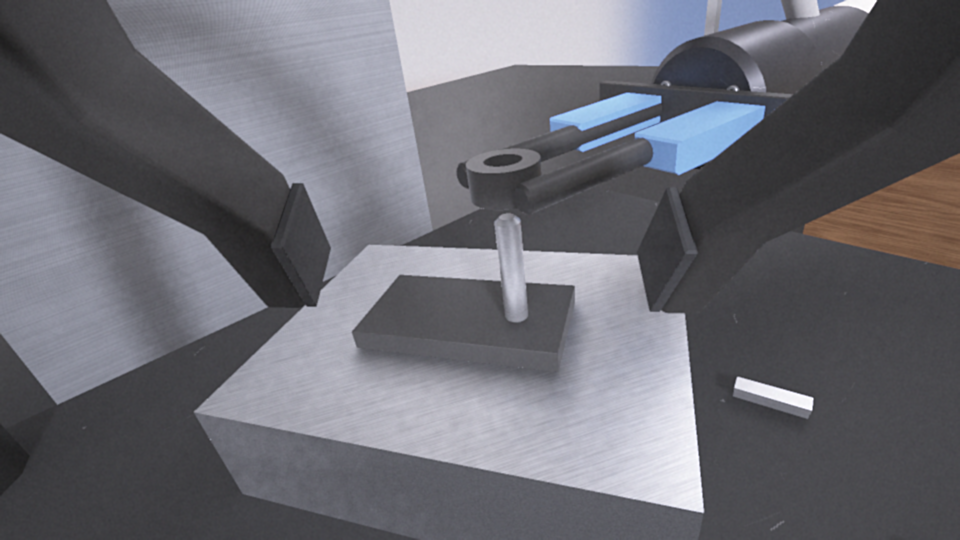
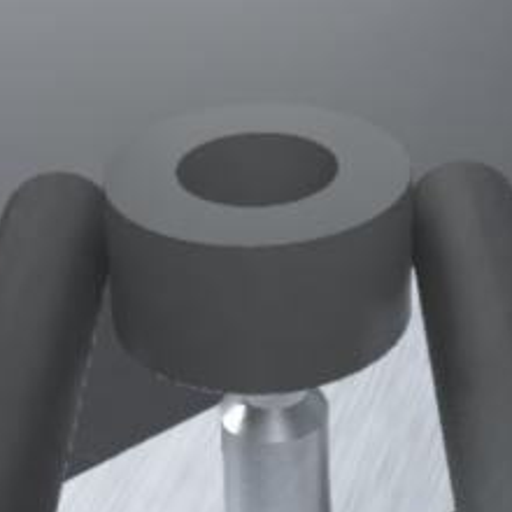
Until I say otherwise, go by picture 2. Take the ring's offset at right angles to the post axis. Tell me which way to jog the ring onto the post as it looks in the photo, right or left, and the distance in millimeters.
Right, 0.7 millimeters
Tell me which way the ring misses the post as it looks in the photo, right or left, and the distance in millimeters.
Left, 0.7 millimeters
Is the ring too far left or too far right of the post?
left
